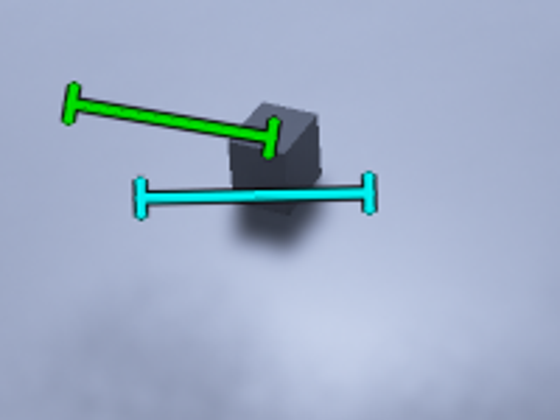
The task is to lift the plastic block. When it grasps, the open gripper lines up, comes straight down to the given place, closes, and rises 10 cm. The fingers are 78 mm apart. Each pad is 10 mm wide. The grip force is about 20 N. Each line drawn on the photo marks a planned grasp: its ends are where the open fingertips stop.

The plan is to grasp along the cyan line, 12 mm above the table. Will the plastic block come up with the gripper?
No.
